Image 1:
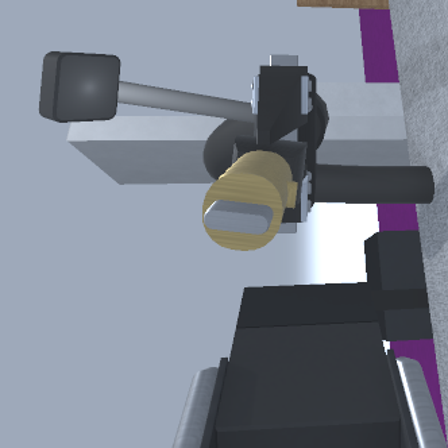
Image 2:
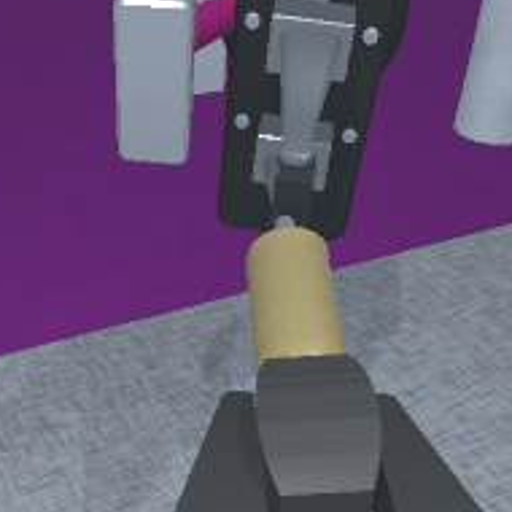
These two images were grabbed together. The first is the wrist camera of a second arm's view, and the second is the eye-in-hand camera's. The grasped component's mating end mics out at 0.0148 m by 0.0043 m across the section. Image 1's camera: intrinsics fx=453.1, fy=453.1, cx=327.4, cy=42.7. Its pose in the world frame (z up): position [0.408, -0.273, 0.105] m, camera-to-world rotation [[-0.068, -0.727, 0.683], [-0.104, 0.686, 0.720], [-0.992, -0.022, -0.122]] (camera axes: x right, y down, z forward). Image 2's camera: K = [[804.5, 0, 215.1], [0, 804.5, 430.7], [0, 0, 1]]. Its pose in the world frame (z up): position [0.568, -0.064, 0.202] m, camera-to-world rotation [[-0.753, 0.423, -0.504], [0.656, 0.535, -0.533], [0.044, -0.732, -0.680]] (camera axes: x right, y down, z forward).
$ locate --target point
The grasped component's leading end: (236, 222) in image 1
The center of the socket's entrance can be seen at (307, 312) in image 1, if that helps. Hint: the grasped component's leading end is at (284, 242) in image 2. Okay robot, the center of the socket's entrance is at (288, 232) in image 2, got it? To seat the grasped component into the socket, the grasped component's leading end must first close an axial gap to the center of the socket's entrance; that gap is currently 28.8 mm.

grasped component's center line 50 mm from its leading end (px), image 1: (264, 174)
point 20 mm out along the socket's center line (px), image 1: (306, 245)
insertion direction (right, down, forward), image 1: [0.05, 0.08, -0.99]
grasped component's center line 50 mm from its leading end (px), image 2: (307, 409)
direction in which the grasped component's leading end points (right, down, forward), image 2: [-0.03, -0.76, 0.65]
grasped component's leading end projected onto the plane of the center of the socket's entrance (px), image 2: (292, 177)
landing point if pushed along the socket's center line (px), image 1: (209, 309)
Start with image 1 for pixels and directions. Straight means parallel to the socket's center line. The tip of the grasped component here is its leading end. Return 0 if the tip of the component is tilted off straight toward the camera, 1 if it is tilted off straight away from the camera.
0
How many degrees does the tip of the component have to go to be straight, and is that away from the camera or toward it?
9°, away from the camera
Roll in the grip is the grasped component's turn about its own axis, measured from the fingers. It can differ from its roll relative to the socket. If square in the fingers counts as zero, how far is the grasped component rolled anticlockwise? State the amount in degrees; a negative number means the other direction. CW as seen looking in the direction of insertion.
7
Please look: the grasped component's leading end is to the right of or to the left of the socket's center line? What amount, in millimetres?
left, 15.4 mm
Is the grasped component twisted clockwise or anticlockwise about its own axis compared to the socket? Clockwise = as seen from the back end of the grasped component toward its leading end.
anticlockwise
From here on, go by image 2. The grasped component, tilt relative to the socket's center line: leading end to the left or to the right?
left
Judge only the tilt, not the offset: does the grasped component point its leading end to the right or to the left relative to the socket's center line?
left
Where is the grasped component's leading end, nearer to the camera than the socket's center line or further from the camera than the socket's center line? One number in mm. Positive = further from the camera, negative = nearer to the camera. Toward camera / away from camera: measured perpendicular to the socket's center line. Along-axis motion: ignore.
-15.4
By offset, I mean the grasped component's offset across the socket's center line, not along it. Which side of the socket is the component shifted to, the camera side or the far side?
The camera side, 15.4 mm.
